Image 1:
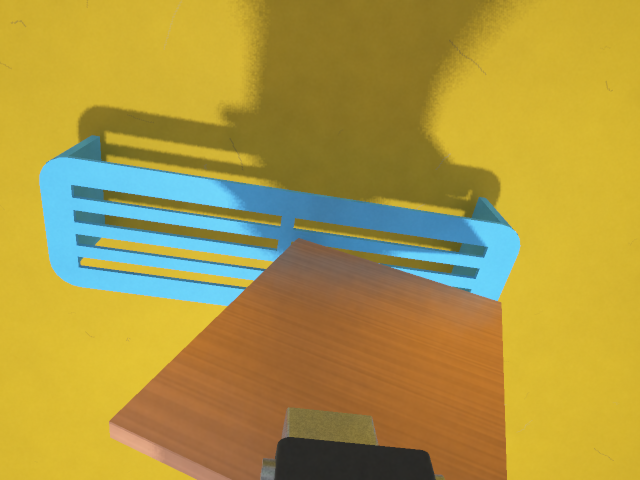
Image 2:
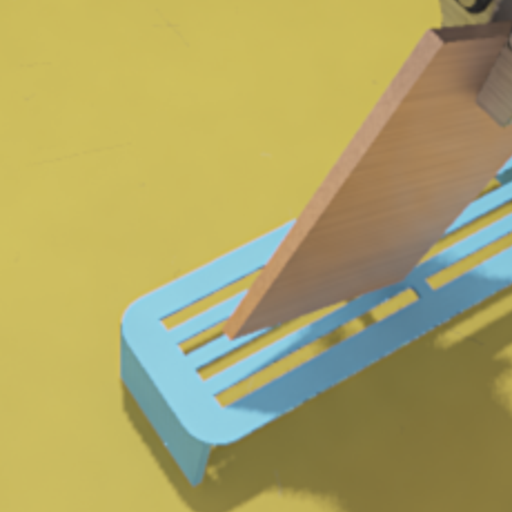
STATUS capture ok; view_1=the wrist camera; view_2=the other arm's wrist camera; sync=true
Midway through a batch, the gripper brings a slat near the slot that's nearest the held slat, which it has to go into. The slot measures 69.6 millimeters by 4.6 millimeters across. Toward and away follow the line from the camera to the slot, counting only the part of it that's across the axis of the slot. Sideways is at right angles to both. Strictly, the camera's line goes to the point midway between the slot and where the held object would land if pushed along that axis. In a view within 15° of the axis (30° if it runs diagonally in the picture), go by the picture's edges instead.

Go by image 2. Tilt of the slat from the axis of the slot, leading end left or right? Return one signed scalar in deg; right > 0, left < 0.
-13
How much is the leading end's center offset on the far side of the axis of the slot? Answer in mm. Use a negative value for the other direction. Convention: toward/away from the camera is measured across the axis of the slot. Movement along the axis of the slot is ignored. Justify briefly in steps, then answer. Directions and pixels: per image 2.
Image 2: leading end at (318, 303), slot at (301, 320)
Image 1: leading end at (392, 273), slot at (385, 260)
Let g be the gap along the axis, d the offset away from image 2's camera, and s the offset to the right in image 2
s ≈ 2.8 mm
In image 2 it looks 5.8 mm out along the axis: 0.53 g + 0.85 d - 0.01 s = 5.8
In image 1 it looks 1.1 mm across the axis (right is positive): -0.99 d - 0.14 s = 1.1
Solving: g = 13.4 mm, d = -1.5 mm
=> -1.5
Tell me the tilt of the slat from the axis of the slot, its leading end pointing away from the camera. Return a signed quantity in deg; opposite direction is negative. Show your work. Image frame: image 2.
Leading end at (318, 303)
50 mm back along its center line: (426, 167)
If it were straight, that would be at (365, 187)
The difference has a component of 48.3 px away from the camera
At about 3.43 px/mm, that's 48.3 / 3.43 = 14.1 mm
Its rear end leans asin(14.1 / 50) = 16° that way, so its leading end points toward the camera
=> -16
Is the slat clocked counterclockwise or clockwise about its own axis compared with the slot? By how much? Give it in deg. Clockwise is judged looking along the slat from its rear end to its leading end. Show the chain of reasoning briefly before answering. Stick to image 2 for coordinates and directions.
Across its leading end, its midline runs from (314, 297) to (323, 309)
Matched to the slot, that would run from (314, 297) to (323, 309)
So it's rolled about 0°
=> 0°
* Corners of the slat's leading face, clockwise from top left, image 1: (298, 237), (501, 302), (497, 312), (296, 247)
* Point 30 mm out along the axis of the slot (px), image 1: (400, 311)
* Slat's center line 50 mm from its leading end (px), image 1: (351, 366)
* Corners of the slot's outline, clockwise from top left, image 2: (194, 369), (391, 262), (401, 273), (203, 382)
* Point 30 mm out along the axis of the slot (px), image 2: (323, 261)
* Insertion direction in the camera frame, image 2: [0.00, 0.48, 0.88]
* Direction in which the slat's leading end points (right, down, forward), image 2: [-0.32, 0.59, 0.74]
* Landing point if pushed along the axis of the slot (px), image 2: (308, 327)
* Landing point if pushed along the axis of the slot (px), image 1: (387, 253)
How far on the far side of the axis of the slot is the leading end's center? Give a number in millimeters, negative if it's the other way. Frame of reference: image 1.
-3.0
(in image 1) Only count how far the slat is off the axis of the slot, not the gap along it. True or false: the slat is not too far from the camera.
True
